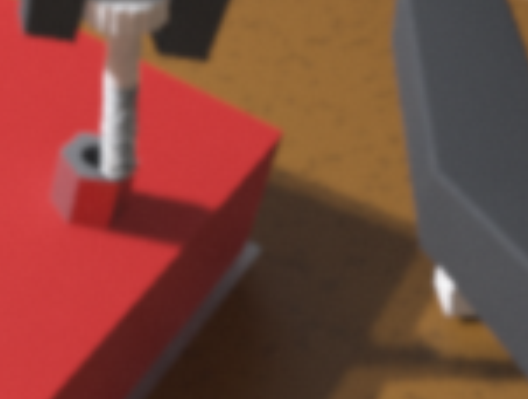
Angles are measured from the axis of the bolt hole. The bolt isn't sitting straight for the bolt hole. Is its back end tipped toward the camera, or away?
Toward
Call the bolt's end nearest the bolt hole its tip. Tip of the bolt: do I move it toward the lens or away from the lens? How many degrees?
Toward the lens, 3°
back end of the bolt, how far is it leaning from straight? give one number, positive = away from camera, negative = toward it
-3°
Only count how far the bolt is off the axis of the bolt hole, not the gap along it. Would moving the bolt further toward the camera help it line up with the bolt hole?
No
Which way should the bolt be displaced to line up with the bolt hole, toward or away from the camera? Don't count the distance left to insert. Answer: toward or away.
away
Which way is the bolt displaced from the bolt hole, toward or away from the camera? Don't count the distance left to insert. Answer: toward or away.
toward
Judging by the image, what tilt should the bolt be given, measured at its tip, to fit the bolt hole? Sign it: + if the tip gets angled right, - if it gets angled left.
-9°
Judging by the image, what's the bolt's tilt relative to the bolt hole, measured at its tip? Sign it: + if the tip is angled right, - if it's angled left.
9°
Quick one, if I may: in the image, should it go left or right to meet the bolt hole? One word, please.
left
